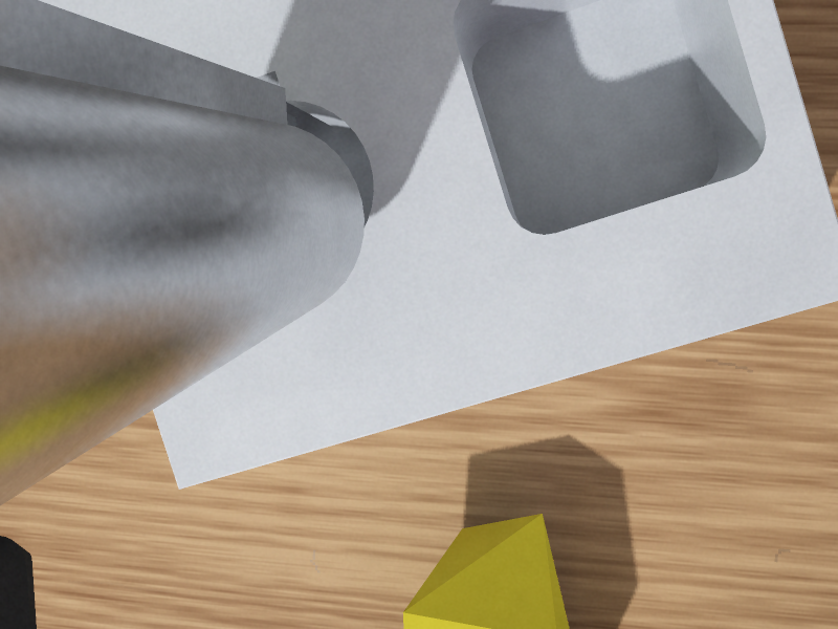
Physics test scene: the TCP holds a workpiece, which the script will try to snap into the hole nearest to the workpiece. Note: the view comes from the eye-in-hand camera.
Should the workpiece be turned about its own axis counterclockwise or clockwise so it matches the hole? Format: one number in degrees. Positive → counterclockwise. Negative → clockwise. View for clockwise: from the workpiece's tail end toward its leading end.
+16
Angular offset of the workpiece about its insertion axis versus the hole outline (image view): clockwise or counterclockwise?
clockwise
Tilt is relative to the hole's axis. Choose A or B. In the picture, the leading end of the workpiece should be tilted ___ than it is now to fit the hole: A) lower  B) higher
A
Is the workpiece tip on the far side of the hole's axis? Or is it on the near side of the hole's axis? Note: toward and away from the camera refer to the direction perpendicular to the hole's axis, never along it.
Near side
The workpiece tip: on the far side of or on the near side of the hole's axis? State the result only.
Near side
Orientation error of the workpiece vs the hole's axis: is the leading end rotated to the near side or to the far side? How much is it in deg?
Far side, 2 deg
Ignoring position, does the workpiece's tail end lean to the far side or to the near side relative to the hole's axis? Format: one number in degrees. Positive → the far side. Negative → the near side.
-2
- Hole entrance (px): (288, 188)
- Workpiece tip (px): (268, 221)
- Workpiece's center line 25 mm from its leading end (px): (209, 232)
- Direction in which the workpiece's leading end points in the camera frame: [0.12, -0.16, 0.98]
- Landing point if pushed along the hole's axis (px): (301, 224)
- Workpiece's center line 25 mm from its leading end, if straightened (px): (205, 217)
